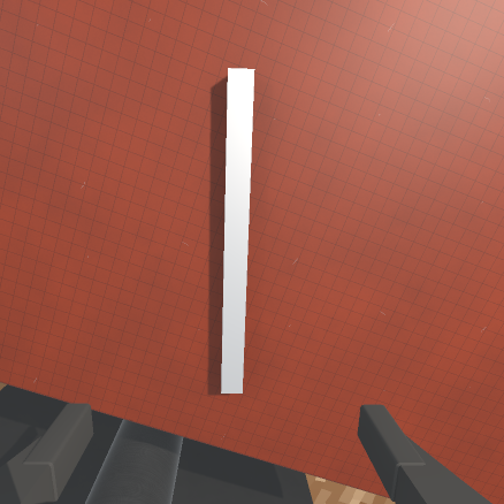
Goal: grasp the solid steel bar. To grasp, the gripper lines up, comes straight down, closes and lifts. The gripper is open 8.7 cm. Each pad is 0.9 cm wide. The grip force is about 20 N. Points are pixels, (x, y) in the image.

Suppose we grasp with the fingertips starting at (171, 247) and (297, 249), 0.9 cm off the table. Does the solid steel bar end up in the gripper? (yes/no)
yes
